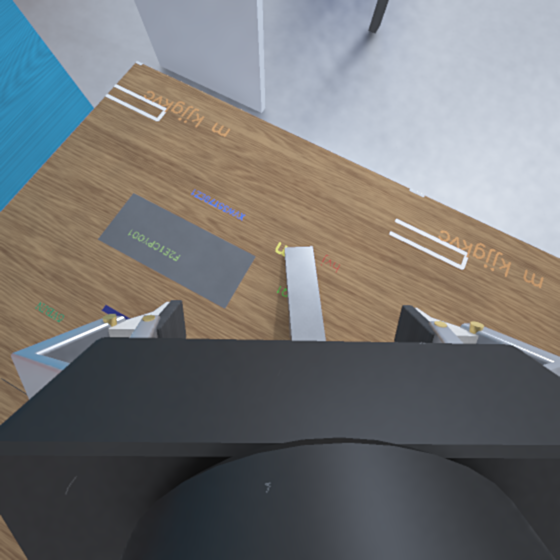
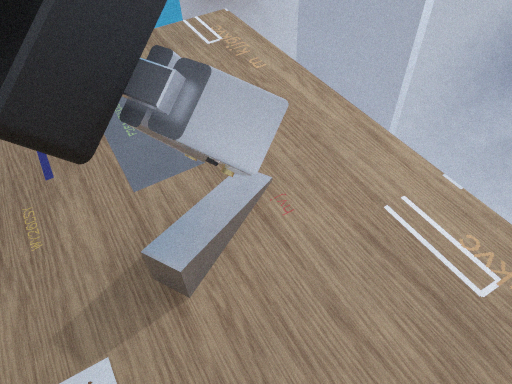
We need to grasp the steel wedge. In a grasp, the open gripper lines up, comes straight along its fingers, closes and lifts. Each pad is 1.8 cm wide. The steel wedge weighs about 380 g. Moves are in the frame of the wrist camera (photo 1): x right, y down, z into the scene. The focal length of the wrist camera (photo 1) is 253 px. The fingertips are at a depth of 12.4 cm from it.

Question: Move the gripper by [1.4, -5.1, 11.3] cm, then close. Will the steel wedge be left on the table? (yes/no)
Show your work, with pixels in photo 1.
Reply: Open fingertips: [245, 245] and [356, 248]
Their height above the table: 1.4 cm
Way in: clear.
Between the pads: nothing. They close 0.4 cm to the side of it.
Answer: yes
